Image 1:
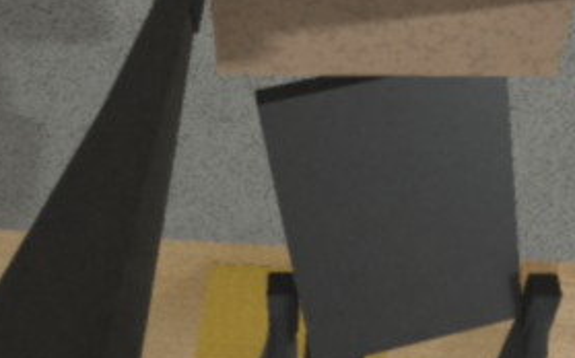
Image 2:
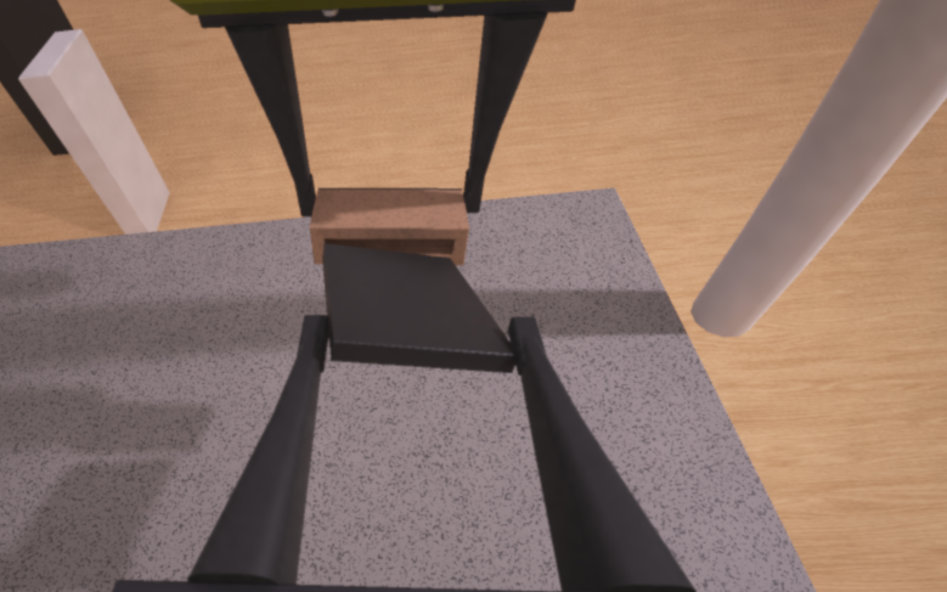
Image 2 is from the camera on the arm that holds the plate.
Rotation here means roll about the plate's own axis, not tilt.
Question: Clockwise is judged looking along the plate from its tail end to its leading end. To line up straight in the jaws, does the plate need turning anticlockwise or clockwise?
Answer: anticlockwise
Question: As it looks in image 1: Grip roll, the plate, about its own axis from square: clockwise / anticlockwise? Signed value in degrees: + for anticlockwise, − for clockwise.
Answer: 10
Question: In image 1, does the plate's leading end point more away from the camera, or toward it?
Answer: toward
